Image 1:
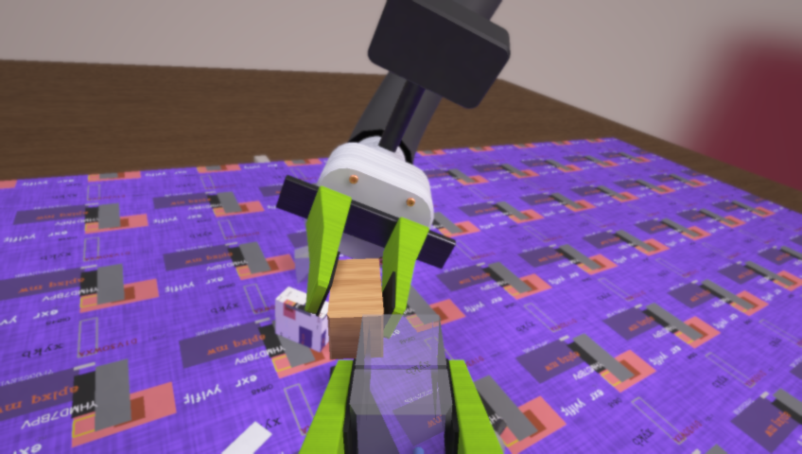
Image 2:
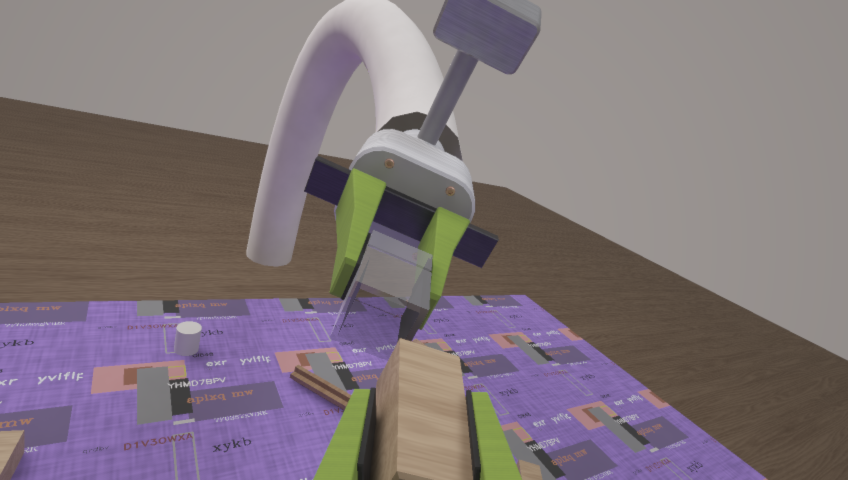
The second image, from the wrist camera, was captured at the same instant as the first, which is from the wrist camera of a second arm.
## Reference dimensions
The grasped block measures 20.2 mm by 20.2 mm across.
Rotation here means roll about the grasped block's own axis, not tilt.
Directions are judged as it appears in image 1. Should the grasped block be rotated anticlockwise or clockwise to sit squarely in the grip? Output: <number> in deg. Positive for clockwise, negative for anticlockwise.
22.4
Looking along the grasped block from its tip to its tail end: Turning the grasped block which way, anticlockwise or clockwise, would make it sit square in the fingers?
clockwise
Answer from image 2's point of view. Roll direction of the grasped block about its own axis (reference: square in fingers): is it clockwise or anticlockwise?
clockwise
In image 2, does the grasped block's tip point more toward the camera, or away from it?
away
